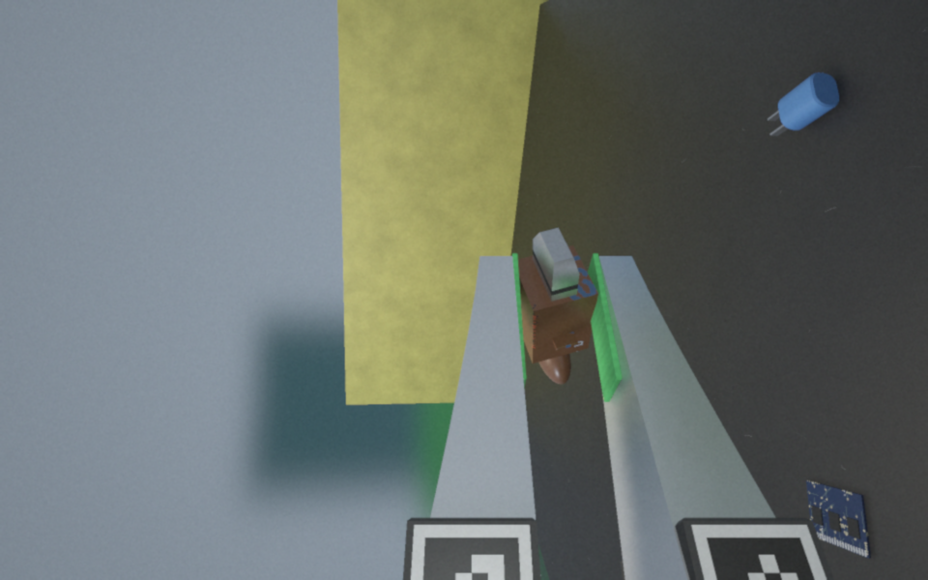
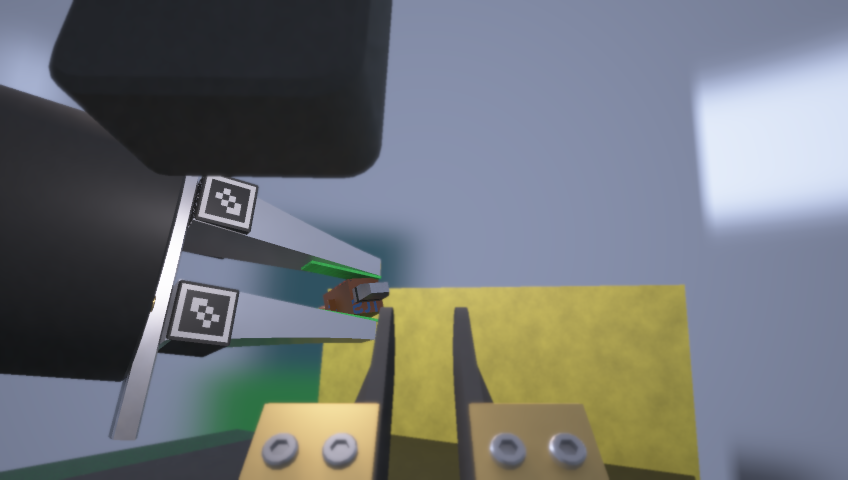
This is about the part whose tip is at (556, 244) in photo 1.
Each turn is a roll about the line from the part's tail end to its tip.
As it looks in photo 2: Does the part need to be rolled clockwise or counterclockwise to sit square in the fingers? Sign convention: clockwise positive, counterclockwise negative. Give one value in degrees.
15
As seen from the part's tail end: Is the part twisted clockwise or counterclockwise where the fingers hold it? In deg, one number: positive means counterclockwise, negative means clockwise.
-15
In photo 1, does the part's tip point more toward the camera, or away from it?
toward
